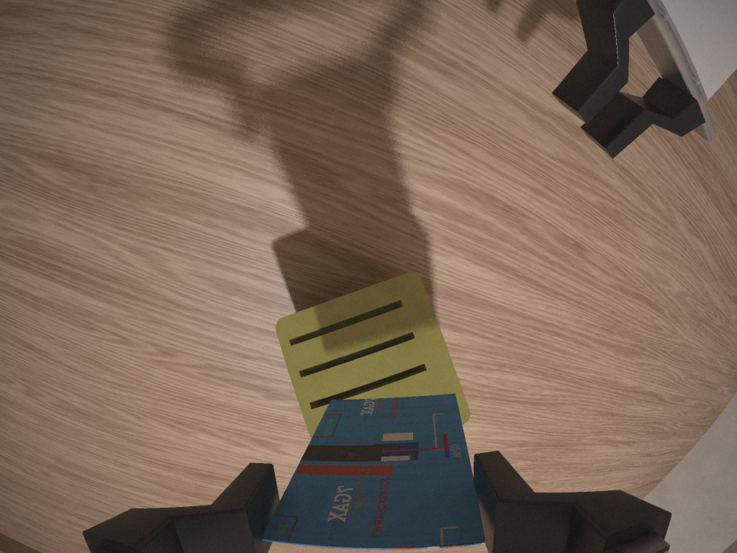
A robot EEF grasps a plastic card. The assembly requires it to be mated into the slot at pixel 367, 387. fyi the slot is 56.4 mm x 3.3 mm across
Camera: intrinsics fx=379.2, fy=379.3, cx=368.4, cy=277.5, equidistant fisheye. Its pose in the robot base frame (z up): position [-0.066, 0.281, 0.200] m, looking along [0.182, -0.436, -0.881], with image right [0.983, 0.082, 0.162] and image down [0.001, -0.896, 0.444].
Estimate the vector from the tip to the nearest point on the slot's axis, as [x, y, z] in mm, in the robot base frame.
[-11.0, 1.7, -5.2]

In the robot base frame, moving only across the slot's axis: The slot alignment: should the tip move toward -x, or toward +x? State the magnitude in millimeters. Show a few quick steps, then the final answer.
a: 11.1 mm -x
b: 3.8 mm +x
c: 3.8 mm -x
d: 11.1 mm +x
Move to the right ≈ -11.6 mm, along [0.97, 0.13, 0.22]
Move toward the bottom of the picture ≈ -4.1 mm, along [-0.04, -0.77, 0.63]
x: -11.6 × 0.97 + -4.1 × -0.04 = -11.1 mm
Answer: a

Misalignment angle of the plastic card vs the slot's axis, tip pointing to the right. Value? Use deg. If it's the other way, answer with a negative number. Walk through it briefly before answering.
Tip at (392, 398)
50 mm back along its center line: (382, 465)
If it were straight, that would be at (389, 412)
The difference has a component of 7.6 px to the left
At about 3.29 px/mm, that's 7.6 / 3.29 = 2.3 mm
Its tail end leans asin(2.3 / 50) = 3° that way, so its tip points to the right
Answer: 3

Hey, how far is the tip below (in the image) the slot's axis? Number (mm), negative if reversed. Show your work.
Tip at (392, 398), slot at (367, 387)
Gap along the axis ≈ 9.8 mm
Pushed straight in, it lands at (392, 396)
Its miss has a component of 8.9 px toward the bottom of the picture
Scale that way ≈ 2.16 px/mm
Offset = 8.9 / 2.16 = 4.1 mm
Answer: 4.1

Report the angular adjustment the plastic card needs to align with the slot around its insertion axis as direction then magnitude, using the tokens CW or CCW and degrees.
CCW 16

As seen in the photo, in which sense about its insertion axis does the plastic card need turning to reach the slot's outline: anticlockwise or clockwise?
anticlockwise

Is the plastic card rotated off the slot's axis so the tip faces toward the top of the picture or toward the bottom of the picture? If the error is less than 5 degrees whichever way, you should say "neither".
Up
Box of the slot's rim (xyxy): [309, 363, 426, 409]
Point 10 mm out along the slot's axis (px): (365, 389)
